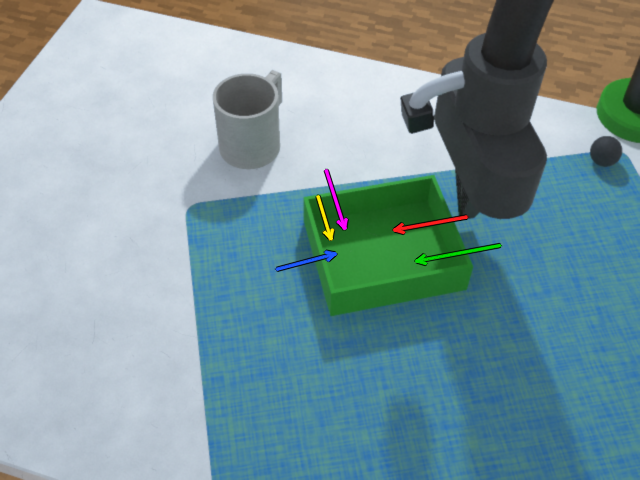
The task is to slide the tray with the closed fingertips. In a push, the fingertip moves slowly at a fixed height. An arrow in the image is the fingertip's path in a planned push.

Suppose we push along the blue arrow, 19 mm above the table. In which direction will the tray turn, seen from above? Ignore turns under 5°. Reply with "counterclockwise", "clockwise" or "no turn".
no turn
